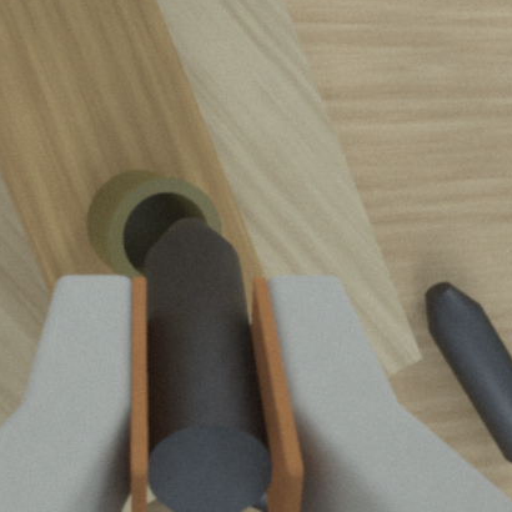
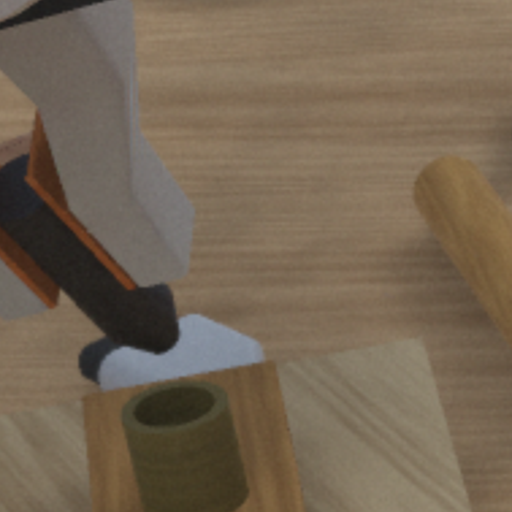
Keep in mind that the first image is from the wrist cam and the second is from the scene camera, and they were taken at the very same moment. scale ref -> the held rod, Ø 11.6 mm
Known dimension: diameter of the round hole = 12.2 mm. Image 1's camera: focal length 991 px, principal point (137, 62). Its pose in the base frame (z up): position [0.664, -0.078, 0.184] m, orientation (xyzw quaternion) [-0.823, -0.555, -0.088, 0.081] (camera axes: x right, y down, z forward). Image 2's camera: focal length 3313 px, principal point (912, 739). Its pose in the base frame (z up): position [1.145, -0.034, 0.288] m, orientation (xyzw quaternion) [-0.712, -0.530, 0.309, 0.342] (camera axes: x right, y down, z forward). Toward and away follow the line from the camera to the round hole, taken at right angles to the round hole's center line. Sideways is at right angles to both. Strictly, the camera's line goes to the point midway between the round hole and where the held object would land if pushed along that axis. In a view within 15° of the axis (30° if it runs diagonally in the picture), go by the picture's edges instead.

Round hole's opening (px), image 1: (166, 236)
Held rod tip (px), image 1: (189, 236)
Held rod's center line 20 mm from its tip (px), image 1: (198, 342)
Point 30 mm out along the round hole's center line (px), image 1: (240, 275)
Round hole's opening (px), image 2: (174, 406)
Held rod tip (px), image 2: (163, 338)
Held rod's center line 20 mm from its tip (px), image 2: (90, 260)
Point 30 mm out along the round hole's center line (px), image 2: (131, 224)
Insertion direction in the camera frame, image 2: [0.08, 0.81, 0.57]
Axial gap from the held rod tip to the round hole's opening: 10.6 mm
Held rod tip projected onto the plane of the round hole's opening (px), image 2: (178, 401)
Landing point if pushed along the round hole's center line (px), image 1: (167, 225)
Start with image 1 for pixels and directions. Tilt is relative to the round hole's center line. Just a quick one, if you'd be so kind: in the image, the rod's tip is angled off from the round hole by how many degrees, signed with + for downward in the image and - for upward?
-29°
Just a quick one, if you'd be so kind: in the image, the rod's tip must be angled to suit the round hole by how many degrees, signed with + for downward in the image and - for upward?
+29°
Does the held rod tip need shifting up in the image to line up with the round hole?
No
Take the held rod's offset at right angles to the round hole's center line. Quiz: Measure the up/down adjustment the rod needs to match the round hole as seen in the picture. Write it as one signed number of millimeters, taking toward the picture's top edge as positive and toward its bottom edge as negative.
-1.4 mm
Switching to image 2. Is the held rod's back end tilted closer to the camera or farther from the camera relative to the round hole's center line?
Closer
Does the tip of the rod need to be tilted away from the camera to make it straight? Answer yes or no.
no
